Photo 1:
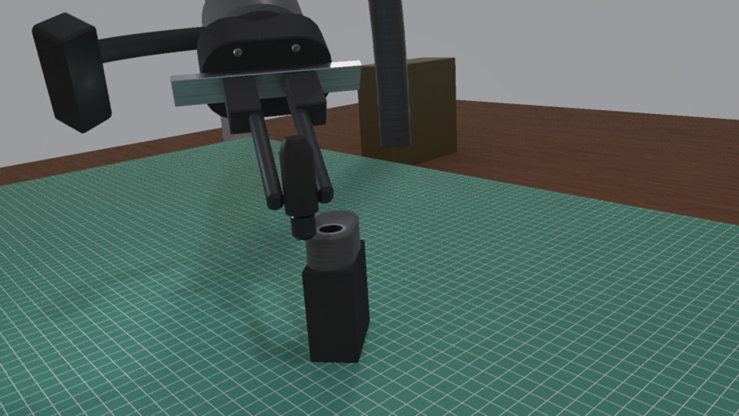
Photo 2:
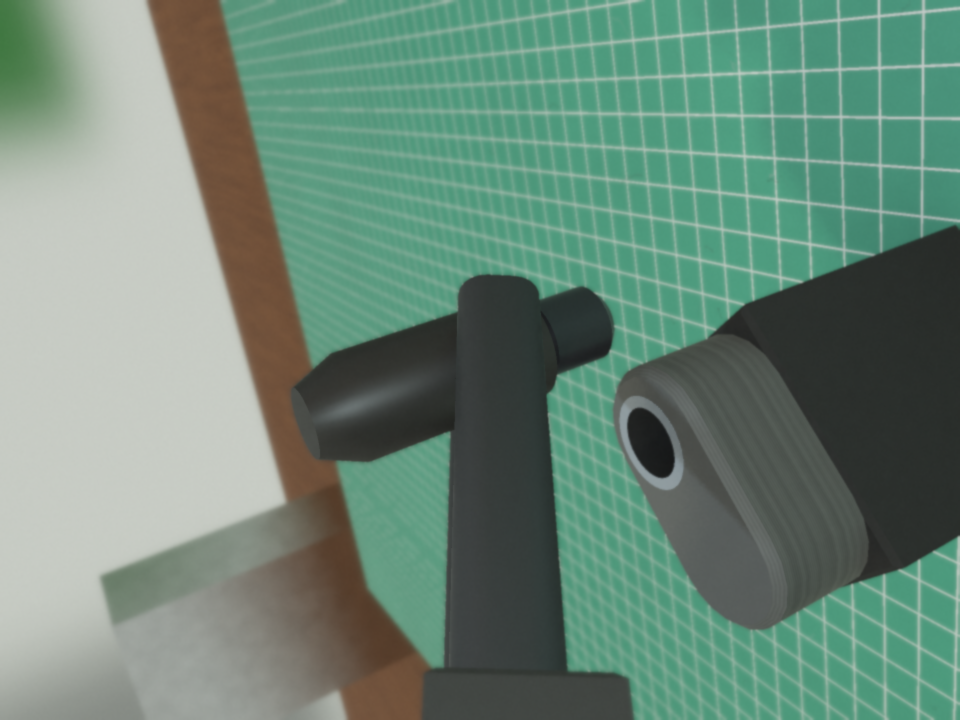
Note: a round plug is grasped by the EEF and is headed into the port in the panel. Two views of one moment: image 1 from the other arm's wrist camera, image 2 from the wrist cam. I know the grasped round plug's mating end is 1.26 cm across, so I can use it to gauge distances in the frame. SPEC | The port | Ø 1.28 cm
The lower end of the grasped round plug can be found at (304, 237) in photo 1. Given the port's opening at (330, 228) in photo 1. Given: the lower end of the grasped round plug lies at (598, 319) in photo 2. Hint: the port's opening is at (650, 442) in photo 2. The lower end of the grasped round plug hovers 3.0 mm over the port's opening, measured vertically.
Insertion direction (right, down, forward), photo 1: [0.06, 0.95, 0.30]
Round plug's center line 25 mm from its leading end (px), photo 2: (467, 365)
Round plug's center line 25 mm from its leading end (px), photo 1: (300, 190)
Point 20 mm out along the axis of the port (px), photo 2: (552, 485)
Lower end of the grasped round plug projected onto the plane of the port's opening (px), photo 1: (305, 242)
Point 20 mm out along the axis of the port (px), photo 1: (327, 193)
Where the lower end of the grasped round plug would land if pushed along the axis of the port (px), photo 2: (613, 314)
